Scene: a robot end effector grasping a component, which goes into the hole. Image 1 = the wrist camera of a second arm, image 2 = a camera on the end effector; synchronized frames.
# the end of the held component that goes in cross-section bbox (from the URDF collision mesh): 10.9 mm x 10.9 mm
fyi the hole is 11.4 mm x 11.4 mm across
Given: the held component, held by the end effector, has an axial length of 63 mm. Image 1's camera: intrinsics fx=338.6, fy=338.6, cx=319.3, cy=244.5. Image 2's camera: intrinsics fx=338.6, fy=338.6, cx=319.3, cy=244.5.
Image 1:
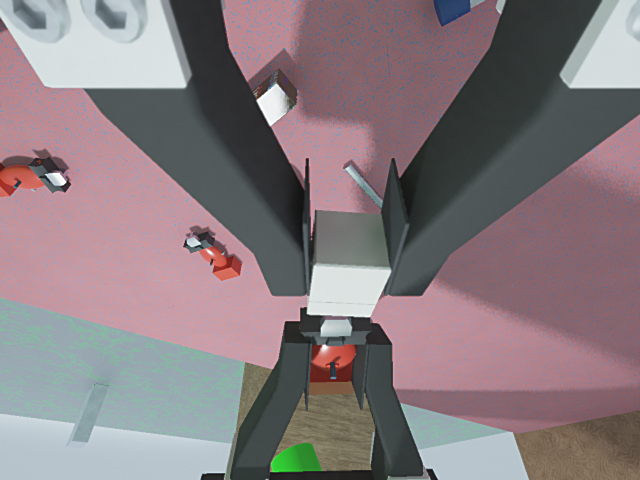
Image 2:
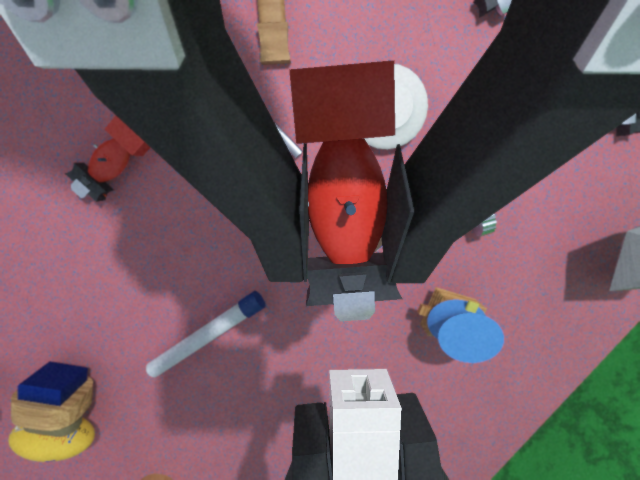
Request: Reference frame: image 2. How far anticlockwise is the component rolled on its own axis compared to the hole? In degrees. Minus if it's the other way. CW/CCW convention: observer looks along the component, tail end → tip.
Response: -2
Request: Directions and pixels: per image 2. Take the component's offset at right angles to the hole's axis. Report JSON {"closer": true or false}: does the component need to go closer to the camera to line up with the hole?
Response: {"closer": true}
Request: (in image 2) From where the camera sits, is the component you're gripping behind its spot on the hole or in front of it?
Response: Behind
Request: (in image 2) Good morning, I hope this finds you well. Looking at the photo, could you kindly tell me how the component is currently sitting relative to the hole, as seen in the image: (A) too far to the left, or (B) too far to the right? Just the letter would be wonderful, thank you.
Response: A
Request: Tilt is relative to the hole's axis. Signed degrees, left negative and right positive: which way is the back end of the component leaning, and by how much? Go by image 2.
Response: -4°
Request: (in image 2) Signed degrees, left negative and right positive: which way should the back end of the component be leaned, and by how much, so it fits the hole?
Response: +4°
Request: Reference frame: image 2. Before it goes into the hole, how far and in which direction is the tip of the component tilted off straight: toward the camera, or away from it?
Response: 5° away from the camera
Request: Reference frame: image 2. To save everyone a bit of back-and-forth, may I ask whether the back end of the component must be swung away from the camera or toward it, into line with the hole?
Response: Away
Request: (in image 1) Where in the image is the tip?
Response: (336, 310)
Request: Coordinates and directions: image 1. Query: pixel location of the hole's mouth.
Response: (337, 288)
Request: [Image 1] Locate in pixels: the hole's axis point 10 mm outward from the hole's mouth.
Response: (333, 304)
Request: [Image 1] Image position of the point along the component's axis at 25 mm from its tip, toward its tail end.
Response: (332, 343)
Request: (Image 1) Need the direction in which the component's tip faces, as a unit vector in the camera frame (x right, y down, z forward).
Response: [0.02, -0.68, -0.73]
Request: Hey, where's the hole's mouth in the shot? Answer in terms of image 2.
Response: (362, 387)
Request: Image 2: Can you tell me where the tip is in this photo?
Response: (353, 313)
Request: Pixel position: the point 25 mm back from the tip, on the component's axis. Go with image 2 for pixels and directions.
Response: (348, 228)
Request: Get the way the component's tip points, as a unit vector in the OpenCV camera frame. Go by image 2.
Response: [0.08, 0.96, 0.28]
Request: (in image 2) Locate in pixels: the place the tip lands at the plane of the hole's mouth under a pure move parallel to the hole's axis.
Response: (352, 379)
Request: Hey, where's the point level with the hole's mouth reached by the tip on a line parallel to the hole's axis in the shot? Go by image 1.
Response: (345, 277)
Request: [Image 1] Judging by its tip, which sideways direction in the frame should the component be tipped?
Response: Right
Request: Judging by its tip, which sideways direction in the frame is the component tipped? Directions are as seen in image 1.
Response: Left
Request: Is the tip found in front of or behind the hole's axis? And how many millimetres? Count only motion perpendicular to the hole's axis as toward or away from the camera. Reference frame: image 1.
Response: Behind, 4 mm
